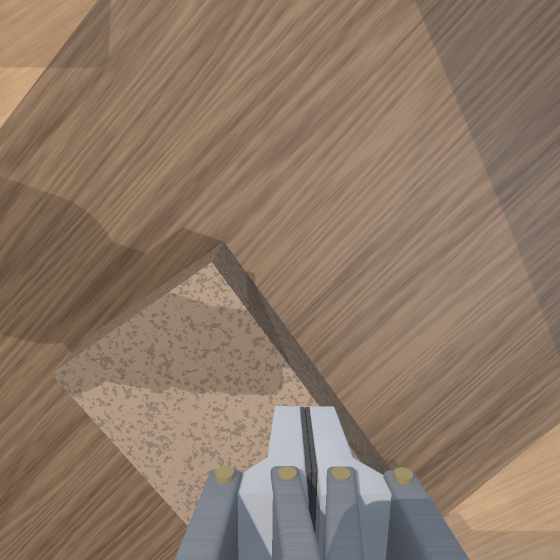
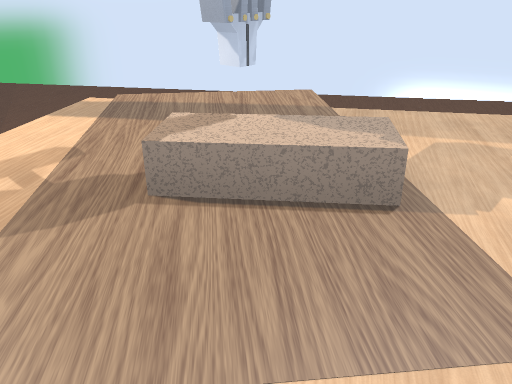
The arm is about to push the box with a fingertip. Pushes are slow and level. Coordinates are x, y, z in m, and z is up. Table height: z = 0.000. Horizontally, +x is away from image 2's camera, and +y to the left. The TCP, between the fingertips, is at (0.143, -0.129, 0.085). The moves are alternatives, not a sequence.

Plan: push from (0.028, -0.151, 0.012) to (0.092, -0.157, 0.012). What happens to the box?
It slides along with almost no turn.

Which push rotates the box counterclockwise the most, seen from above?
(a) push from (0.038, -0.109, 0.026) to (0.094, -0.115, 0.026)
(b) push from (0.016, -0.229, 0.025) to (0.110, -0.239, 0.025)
(b)
